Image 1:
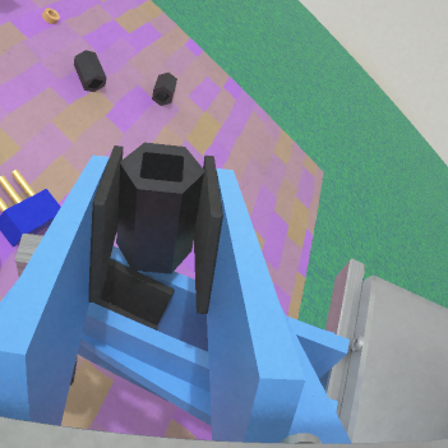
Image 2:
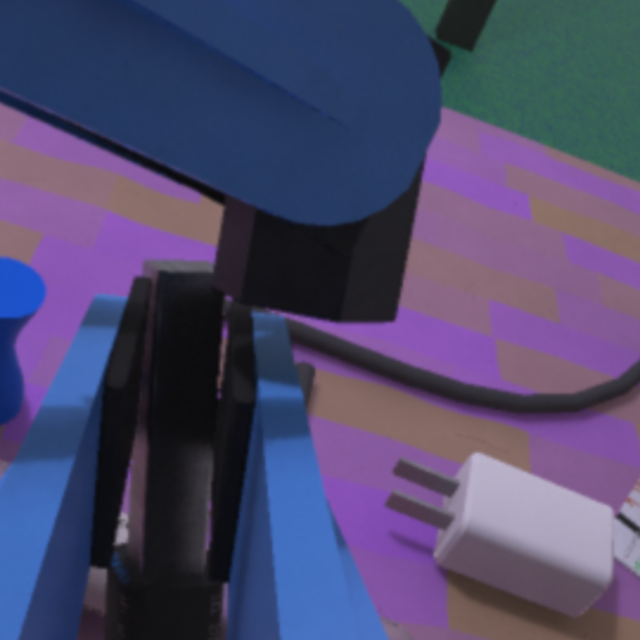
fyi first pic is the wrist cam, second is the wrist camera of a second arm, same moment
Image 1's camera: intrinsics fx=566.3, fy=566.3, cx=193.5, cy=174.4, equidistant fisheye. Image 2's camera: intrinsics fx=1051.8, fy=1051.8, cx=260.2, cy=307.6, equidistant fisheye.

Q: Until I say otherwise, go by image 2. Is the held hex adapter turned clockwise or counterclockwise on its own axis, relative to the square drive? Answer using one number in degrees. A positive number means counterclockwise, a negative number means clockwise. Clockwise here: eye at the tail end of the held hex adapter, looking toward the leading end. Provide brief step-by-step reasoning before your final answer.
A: Across its leading end, its midline runs from (224, 295) to (374, 314)
Matched to the square drive, that would run from (224, 295) to (374, 314)
So it's rolled about 0°
Final answer: 0

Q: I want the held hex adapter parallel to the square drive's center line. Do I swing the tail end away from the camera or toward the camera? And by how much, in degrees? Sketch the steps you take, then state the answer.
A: If it were straight, the held hex adapter would be seen about 80° from end-on
It's seen about 83° from end-on
Its tail end leans 83 - 80 = 3° away from the camera, so its leading end points toward the camera
Final answer: toward, 3°

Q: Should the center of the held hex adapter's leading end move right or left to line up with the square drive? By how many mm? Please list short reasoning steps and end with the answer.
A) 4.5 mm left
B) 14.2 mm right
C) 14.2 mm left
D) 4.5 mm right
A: Leading end at (301, 305), square drive at (184, 265)
Gap along the axis ≈ 1.0 mm
Pushed straight on, it lands at (300, 314)
Its miss has a component of 118.5 px right
Scale that way ≈ 8.36 px/mm
Offset = 118.5 / 8.36 = 14.2 mm
Final answer: C

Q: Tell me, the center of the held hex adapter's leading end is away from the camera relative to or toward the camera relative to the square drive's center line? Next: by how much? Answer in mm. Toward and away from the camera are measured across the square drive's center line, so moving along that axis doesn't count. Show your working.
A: Image 2: leading end at (301, 305), square drive at (184, 265)
Image 1: leading end at (154, 248), square drive at (35, 249)
Let g be the gap along the axis, d the offset away from image 2's camera, and s the offset to the right in image 2
s ≈ 14.2 mm
In image 2 it looks -3.3 mm out along the axis: 0.99 g + 0.15 d - 0.01 s = -3.3
In image 1 it looks 31.0 mm across the axis (right is positive): -0.79 d + 0.61 s = 31.0
Solving: g = 1.1 mm, d = -28.3 mm
Final answer: toward, 28.3 mm

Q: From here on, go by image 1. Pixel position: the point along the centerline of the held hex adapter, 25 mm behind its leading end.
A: (161, 176)

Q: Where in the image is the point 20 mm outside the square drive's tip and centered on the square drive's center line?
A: (29, 198)

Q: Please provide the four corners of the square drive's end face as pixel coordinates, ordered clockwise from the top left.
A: (22, 233), (56, 237), (49, 265), (14, 261)

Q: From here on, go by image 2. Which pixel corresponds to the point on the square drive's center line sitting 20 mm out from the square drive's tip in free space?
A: (196, 114)

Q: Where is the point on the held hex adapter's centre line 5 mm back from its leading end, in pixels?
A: (310, 259)

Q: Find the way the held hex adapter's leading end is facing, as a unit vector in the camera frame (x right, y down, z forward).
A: [-0.17, 0.98, 0.14]

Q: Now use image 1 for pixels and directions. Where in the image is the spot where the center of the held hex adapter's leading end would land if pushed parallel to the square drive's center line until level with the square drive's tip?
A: (153, 250)
